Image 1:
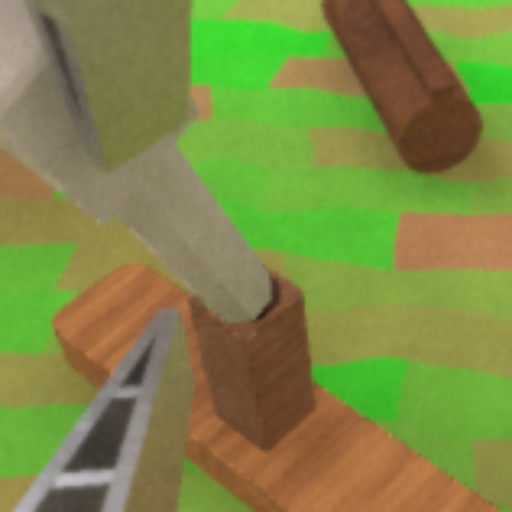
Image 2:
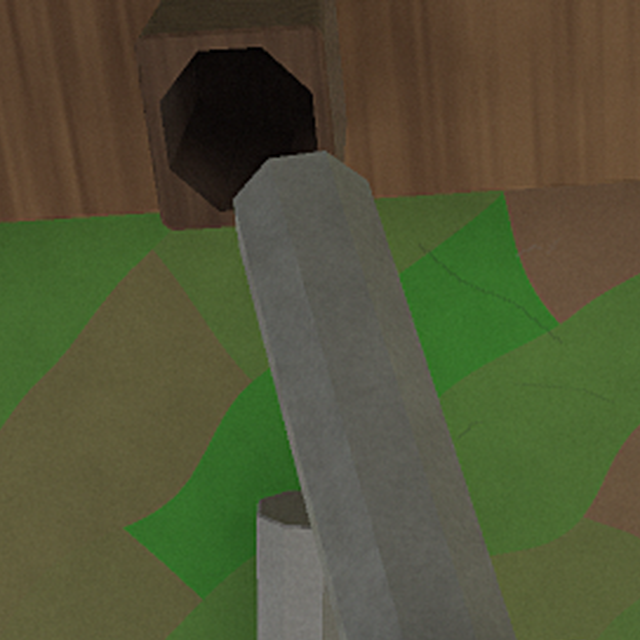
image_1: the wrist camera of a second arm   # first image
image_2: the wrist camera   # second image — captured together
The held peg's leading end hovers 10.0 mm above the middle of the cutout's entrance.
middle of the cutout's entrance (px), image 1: (245, 295)
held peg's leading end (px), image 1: (239, 291)
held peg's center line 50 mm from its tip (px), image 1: (148, 185)
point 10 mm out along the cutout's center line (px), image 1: (239, 262)
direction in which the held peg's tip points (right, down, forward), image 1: [0.12, 0.24, 0.96]
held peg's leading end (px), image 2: (302, 212)
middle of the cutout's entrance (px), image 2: (240, 131)
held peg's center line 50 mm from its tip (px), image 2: (410, 584)
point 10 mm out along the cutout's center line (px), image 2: (233, 153)
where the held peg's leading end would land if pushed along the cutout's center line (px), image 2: (305, 187)
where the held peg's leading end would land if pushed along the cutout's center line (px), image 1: (245, 323)

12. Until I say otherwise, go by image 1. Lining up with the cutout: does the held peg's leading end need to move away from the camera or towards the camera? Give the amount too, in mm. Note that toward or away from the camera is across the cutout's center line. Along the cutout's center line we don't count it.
away, 8 mm

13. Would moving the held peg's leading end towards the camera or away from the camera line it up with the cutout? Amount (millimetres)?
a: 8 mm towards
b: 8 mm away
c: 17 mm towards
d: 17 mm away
b

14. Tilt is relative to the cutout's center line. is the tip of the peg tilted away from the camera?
yes

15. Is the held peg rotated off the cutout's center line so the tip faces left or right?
right

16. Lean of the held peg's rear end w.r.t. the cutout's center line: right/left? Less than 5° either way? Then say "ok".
left

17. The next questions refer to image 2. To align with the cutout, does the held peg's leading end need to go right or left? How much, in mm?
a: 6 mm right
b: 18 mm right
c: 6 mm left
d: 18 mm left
c

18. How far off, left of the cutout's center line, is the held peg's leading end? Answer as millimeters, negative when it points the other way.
-6

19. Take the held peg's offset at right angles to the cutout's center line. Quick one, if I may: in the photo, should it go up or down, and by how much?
Up, 6 mm

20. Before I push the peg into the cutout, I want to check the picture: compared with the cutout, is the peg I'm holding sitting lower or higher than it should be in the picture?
lower
